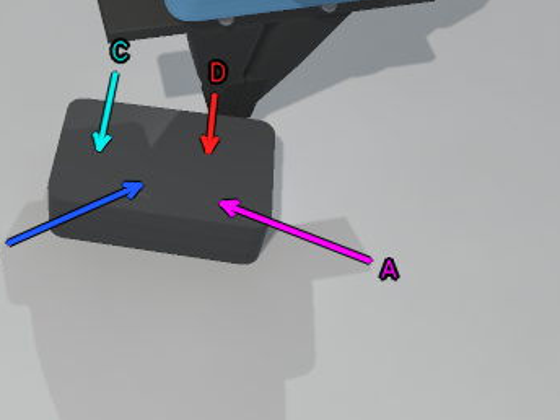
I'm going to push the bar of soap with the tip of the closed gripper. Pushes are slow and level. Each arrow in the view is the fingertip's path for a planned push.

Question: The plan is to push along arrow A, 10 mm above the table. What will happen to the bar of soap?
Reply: It slides along with almost no turn.
